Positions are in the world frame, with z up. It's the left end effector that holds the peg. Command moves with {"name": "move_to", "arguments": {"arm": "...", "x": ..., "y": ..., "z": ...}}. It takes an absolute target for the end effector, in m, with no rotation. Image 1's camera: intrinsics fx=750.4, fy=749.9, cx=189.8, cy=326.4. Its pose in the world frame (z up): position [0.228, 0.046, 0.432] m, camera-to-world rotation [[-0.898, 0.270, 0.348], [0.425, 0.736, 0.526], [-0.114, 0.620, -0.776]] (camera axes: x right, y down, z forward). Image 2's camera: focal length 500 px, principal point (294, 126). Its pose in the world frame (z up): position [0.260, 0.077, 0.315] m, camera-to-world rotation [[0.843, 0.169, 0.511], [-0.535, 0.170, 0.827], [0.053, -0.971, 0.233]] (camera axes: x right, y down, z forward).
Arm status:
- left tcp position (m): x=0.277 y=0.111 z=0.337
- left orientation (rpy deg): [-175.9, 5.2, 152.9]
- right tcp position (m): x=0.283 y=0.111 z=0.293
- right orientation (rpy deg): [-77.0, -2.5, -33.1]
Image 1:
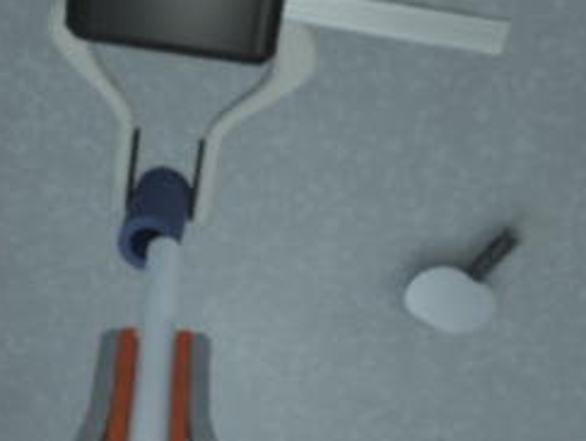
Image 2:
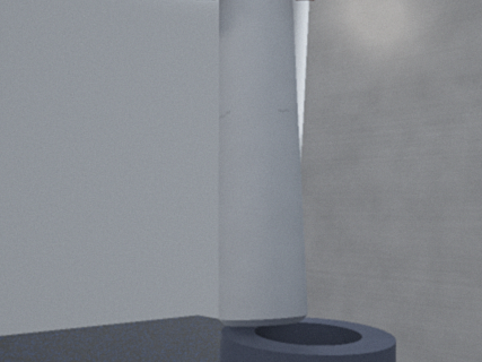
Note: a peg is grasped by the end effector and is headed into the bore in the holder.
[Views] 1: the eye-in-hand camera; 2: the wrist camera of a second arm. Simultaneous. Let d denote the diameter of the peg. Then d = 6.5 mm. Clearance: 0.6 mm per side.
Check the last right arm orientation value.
[-77.0, -2.5, -33.1]
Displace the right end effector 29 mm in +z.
{"name": "move_to", "arguments": {"arm": "right", "x": 0.283, "y": 0.111, "z": 0.322}}
